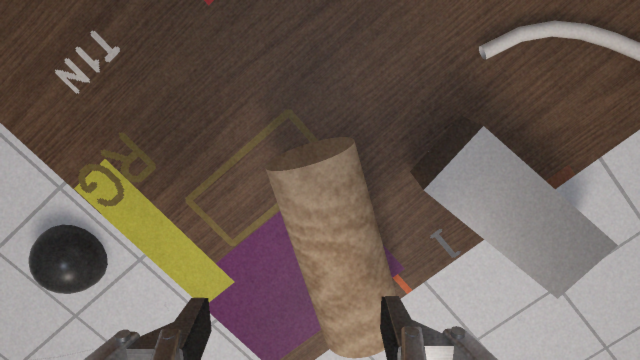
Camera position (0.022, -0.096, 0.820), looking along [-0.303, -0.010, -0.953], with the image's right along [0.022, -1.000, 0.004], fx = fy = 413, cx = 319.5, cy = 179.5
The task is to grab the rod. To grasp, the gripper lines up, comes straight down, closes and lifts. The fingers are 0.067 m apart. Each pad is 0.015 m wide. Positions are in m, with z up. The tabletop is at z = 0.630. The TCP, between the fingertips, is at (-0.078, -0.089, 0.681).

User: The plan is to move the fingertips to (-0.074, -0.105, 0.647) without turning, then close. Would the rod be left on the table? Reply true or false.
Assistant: false
